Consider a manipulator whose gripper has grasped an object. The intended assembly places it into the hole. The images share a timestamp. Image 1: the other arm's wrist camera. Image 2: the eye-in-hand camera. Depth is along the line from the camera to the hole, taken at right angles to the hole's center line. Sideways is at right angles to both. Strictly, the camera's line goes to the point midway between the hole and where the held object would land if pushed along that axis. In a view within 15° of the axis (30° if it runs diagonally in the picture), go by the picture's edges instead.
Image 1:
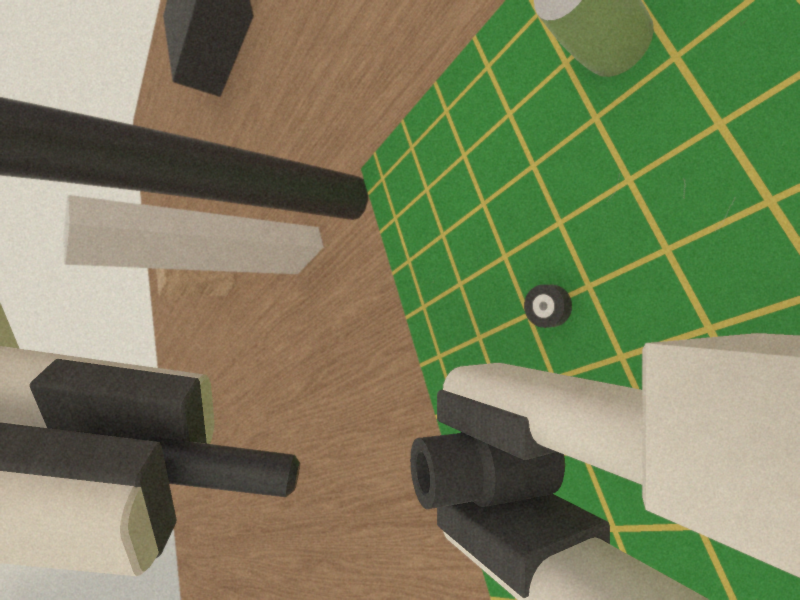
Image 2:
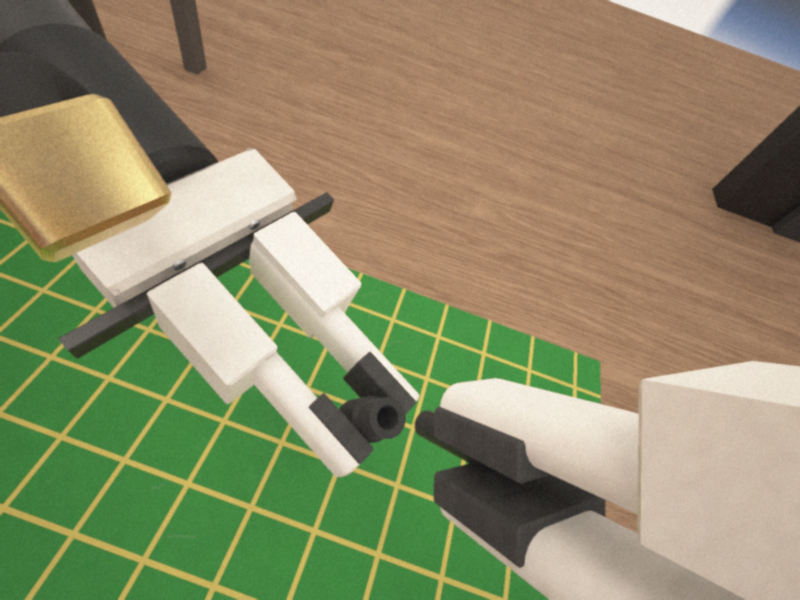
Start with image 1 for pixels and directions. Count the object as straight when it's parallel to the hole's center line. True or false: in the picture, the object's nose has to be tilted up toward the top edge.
True

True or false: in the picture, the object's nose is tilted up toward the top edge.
False

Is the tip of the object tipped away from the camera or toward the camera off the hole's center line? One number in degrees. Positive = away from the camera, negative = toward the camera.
-9.0

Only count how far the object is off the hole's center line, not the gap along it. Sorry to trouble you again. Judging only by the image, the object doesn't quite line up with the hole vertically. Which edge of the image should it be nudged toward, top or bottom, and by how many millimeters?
Bottom, 2.7 mm

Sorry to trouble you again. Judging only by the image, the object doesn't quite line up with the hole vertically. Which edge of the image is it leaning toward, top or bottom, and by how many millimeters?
Top, 2.7 mm

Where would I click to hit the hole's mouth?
(421, 472)

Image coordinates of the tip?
(297, 476)

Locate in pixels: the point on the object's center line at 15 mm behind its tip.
(221, 467)

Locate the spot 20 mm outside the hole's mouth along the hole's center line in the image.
(331, 485)

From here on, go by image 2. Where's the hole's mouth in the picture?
(388, 417)

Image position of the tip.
(423, 422)

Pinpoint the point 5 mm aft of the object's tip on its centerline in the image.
(432, 426)

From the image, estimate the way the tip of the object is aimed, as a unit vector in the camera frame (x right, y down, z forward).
[-0.50, -0.01, 0.87]

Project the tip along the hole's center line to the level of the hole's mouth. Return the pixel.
(384, 424)

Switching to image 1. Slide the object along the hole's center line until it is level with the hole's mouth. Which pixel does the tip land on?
(420, 459)
